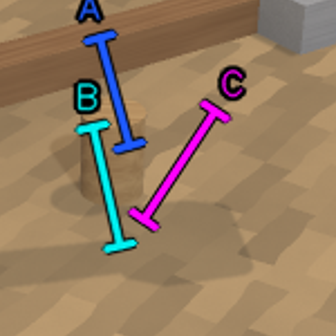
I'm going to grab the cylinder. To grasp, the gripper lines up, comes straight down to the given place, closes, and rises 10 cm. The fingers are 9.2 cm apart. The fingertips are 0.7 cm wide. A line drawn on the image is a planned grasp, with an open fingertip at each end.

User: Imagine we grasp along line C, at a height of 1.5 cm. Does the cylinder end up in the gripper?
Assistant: No
